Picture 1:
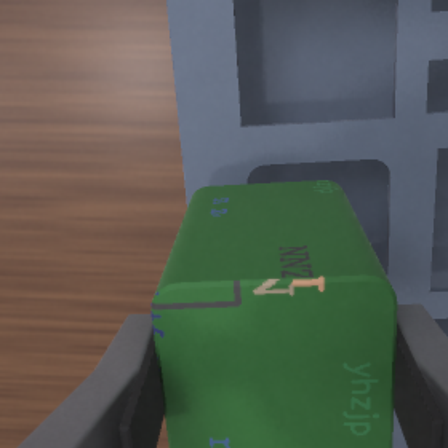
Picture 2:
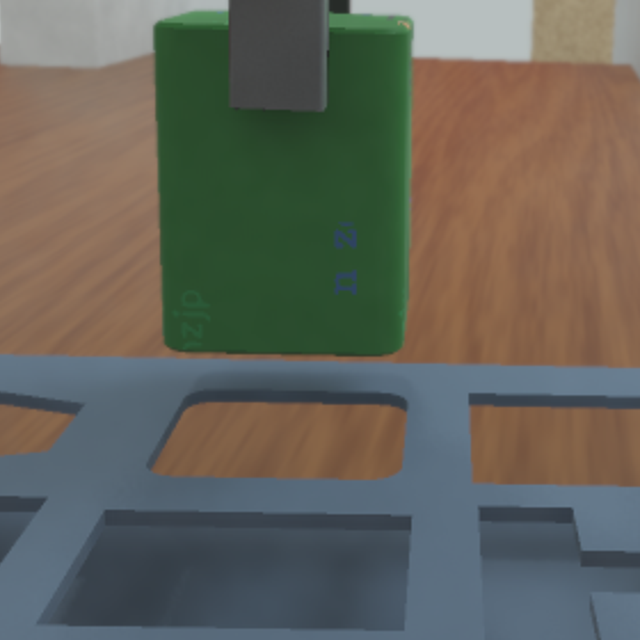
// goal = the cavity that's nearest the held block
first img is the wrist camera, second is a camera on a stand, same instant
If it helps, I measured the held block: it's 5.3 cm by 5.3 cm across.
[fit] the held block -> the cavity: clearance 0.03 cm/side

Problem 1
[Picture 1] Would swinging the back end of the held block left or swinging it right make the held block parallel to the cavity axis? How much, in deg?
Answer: 0°
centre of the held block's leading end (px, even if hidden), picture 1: [269, 253]
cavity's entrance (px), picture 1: [319, 228]
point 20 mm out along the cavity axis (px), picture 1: [325, 250]
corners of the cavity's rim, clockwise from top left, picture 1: [245, 165], [391, 158], [387, 287], [253, 292]
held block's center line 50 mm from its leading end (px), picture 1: [273, 334]
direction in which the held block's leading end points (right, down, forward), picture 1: [0.04, -0.31, 0.95]
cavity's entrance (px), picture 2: [286, 430]
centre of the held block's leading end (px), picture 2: [294, 321]
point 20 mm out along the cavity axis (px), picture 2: [285, 346]
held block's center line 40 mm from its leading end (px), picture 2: [293, 153]
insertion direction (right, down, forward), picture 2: [-0.03, 0.97, 0.25]
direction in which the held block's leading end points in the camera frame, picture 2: [-0.03, 0.97, 0.25]
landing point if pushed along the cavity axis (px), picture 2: [294, 400]
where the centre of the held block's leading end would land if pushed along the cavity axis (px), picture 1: [268, 232]
